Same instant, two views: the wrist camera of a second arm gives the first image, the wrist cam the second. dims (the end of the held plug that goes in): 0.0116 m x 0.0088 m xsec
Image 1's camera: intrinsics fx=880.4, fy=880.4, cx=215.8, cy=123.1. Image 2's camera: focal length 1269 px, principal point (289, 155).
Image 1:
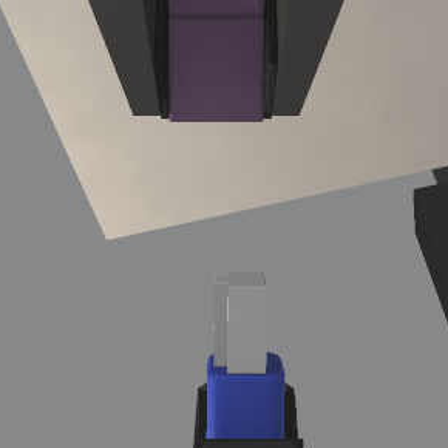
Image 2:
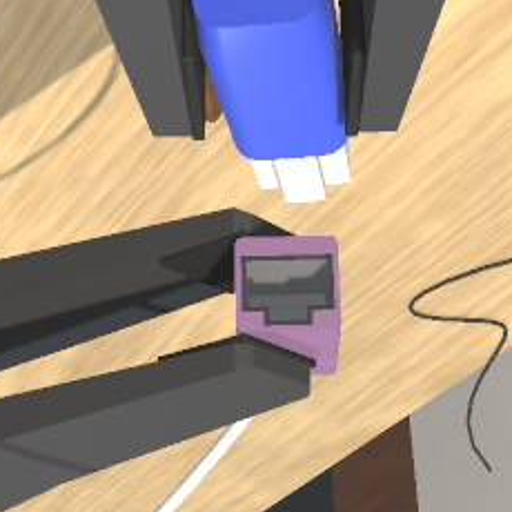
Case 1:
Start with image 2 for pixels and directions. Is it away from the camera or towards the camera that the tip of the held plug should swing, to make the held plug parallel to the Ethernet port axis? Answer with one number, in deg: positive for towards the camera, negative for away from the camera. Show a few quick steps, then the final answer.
If it were straight, the held plug would be seen about 26° from end-on
It's seen about 26° from end-on
Its rear end leans 26 - 26 = 0°
Answer: 0

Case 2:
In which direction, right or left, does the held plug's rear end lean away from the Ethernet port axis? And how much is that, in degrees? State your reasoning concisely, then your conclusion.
Tip at (305, 163)
30 mm back along its center line: (274, 46)
If it were straight, that would be at (308, 42)
The difference has a component of 33.3 px left
At about 9.21 px/mm, that's 33.3 / 9.21 = 3.6 mm
Its rear end leans asin(3.6 / 30) = 7° that way, so its tip points right
Answer: 7° left

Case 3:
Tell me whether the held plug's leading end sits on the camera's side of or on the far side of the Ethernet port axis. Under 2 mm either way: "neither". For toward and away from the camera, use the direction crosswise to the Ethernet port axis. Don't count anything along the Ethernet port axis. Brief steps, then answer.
Image 2: tip at (305, 163), Ethernet port at (287, 282)
Image 1: tip at (246, 278), Ethernet port at (216, 113)
Let g be the gap along the axis, d the offset away from image 2's camera, and s the offset to the right in image 2
s ≈ 2.4 mm
In image 2 it looks 15.4 mm out along the axis: 0.35 g + 0.94 d - 0.02 s = 15.4
In image 1 it looks 28.8 mm out along the axis: 0.99 g - 0.01 d - 0.17 s = 28.8
Solving: g = 29.6 mm, d = 5.4 mm
Answer: far side
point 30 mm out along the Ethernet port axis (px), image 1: (216, 285)
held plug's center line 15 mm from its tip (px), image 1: (245, 363)
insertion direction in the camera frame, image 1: [0.00, -0.98, -0.18]
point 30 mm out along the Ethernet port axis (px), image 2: (286, 199)
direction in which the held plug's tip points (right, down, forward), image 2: [0.12, 0.43, 0.89]
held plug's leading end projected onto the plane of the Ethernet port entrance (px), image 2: (303, 249)
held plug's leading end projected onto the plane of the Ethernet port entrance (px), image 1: (247, 111)
